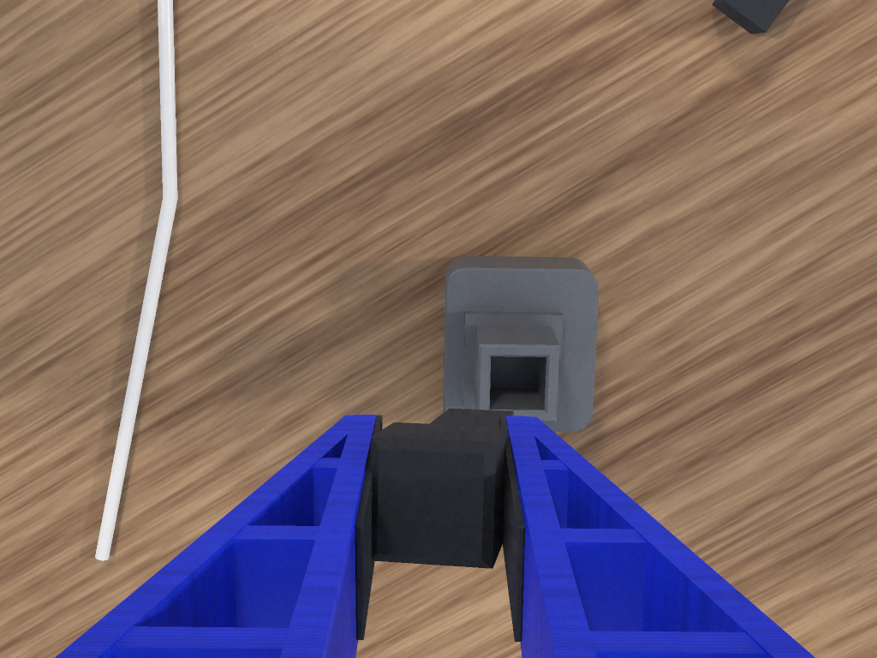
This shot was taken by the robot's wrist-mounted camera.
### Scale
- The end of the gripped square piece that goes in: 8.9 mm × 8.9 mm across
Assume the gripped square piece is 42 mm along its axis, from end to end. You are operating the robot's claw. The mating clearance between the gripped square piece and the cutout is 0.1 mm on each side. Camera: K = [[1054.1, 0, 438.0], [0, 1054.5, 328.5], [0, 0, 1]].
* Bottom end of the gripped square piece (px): [480, 441]
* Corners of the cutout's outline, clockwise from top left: [491, 357], [546, 357], [544, 411], [489, 410]
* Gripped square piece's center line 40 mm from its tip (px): [433, 500]
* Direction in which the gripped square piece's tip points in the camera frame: [0.16, -0.04, 0.99]
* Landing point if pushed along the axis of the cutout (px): [474, 378]
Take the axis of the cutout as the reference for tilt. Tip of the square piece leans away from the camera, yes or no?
Yes
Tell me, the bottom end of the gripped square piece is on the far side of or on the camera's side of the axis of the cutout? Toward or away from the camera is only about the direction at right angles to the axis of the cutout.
Camera's side
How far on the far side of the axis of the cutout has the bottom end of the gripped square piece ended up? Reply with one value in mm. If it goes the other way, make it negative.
-2.1
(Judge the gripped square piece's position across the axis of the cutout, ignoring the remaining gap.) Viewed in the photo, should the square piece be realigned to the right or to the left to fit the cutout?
Right
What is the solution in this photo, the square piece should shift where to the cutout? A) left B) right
B
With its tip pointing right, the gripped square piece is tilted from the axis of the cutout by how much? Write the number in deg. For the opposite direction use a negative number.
6.6
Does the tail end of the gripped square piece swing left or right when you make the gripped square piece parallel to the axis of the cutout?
Right
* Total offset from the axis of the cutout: 7.3 mm
